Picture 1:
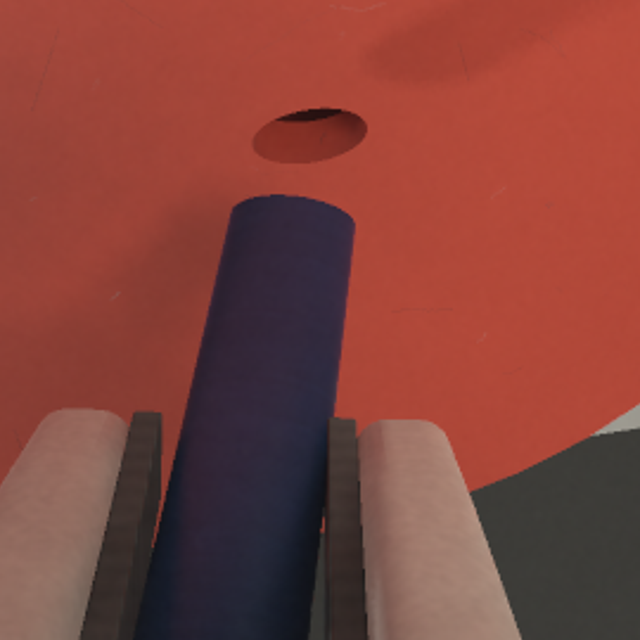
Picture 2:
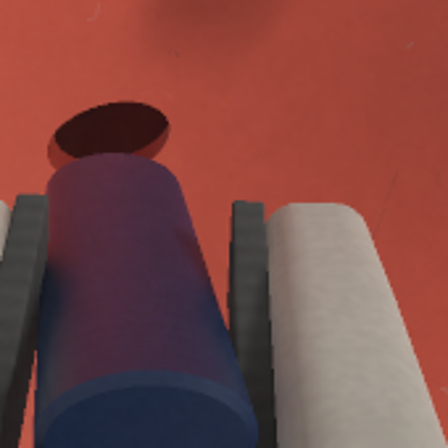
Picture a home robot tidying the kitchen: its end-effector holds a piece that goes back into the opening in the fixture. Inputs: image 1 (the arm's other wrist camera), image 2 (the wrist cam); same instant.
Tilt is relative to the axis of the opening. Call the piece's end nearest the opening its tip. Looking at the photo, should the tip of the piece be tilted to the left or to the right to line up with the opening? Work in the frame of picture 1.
To the left.
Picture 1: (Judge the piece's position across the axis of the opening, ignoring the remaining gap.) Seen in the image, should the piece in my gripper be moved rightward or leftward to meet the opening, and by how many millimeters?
Rightward, 1.1 mm
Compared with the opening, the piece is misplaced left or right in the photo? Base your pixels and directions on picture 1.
Left
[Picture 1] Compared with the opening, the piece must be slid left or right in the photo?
Right
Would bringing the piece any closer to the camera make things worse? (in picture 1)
Yes
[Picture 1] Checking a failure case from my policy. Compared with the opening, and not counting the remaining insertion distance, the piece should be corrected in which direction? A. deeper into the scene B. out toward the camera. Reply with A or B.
A
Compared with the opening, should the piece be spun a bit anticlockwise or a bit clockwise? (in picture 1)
anticlockwise
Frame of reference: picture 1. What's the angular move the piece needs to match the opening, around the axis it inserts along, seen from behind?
17.2 degrees counterclockwise
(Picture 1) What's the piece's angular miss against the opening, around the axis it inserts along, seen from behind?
17.2 degrees clockwise
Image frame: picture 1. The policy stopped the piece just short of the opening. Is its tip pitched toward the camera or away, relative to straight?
Its tip is pitched toward the camera.
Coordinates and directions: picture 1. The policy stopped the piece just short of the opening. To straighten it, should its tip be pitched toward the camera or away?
Its tip should be pitched away from the camera.
